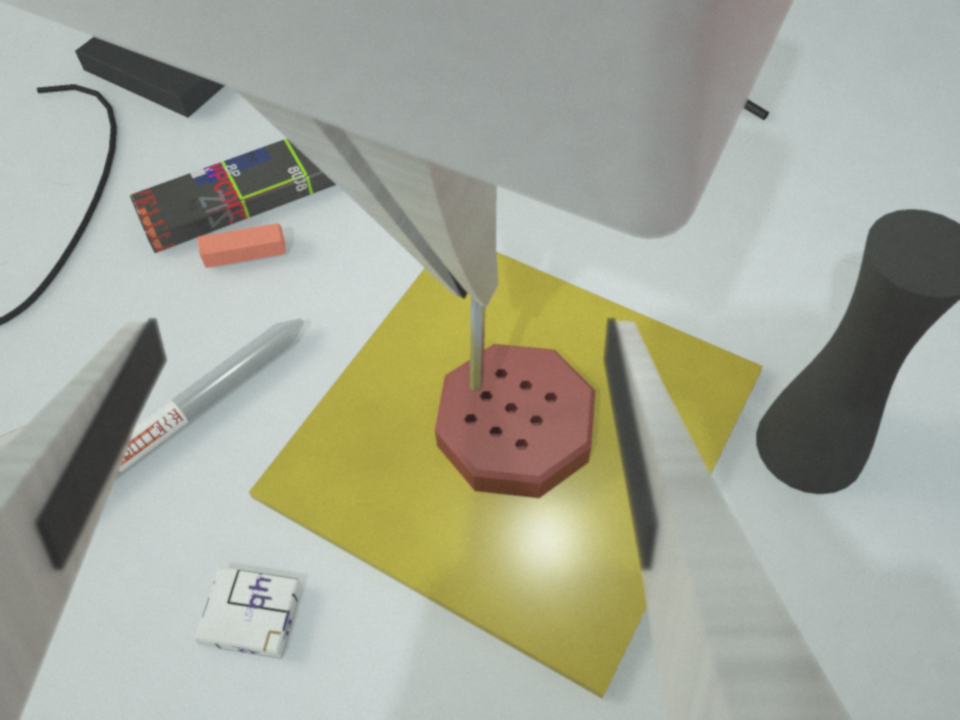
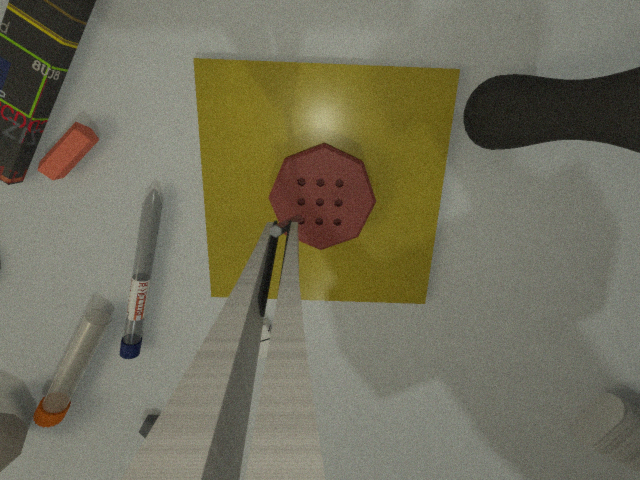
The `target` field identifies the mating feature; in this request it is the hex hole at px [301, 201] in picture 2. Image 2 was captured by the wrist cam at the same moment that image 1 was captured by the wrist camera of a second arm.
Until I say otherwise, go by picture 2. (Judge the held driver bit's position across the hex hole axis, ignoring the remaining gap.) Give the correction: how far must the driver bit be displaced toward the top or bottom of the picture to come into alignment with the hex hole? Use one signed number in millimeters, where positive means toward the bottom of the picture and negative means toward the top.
-5 mm
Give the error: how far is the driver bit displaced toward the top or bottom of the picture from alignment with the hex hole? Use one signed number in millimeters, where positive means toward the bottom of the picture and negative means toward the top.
+5 mm
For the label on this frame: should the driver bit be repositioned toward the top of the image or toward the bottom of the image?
Top
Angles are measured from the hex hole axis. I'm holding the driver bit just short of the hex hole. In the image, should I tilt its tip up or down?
Up
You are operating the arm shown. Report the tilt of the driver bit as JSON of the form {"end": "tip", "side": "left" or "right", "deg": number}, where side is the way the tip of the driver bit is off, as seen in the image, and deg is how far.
{"end": "tip", "side": "right", "deg": 3.6}
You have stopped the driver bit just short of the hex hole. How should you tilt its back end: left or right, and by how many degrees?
Right, 3.6°
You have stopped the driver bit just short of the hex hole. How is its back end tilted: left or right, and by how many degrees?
Left, 3.6°
